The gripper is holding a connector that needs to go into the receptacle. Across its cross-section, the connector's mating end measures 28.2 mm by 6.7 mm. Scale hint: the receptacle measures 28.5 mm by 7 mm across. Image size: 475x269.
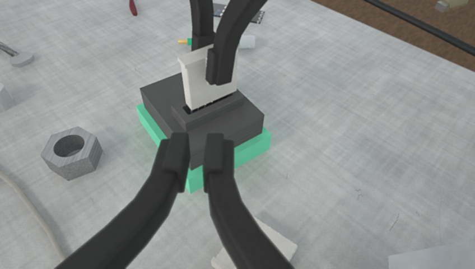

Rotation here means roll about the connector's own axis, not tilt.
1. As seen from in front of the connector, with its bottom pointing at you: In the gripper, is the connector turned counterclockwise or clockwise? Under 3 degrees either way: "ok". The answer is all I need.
ok
